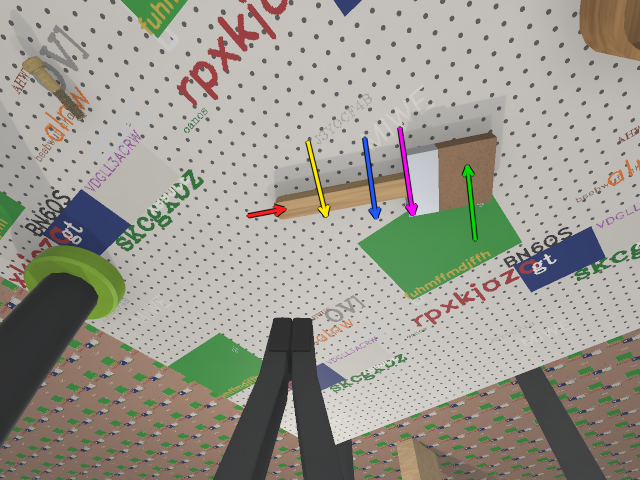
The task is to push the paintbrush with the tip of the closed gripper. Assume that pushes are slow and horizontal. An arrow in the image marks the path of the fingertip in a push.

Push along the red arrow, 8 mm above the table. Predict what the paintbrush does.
It slides along with almost no turn.
